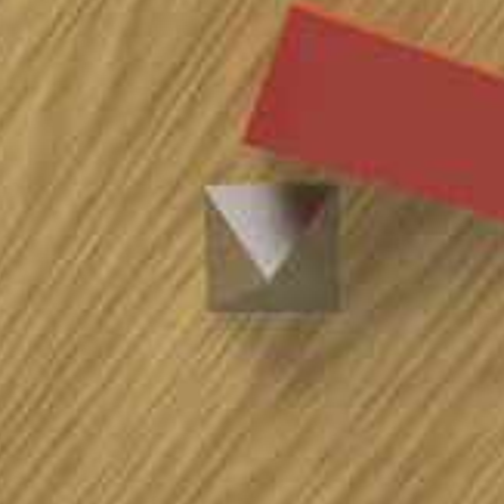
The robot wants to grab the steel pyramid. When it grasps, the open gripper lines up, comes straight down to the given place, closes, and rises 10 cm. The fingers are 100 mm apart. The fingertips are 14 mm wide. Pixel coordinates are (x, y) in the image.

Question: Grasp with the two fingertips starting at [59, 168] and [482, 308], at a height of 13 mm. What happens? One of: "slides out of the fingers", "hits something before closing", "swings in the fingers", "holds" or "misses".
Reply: slides out of the fingers
